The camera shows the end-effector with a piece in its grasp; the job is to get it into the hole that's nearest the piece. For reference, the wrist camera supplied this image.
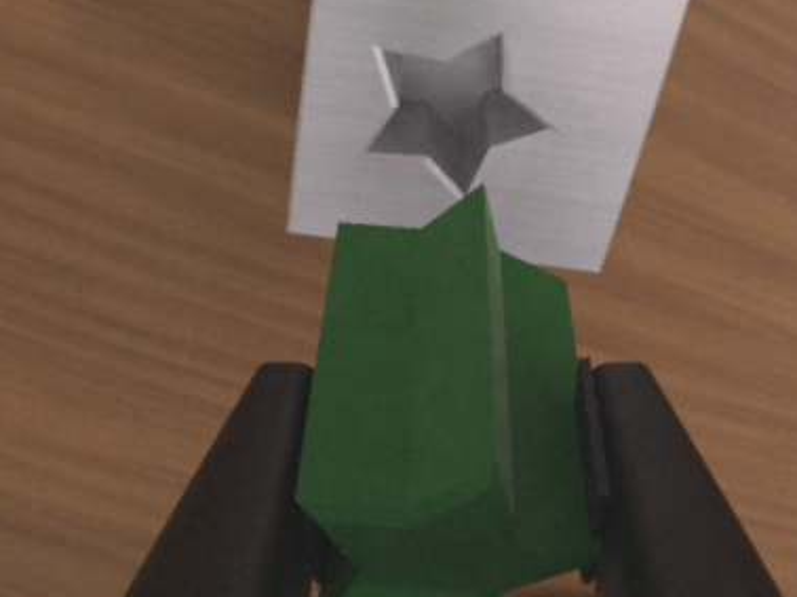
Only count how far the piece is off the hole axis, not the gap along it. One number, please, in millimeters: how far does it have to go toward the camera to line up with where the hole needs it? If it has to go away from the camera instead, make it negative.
+0.9 mm
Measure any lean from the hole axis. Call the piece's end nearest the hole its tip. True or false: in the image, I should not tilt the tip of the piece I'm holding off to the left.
False
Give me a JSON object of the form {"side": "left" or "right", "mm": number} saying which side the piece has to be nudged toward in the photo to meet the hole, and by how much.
{"side": "right", "mm": 2.4}
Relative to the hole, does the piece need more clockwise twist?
Yes.
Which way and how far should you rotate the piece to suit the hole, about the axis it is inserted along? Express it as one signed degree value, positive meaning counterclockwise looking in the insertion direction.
-10.4°
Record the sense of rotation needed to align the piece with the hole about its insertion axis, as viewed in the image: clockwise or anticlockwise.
clockwise
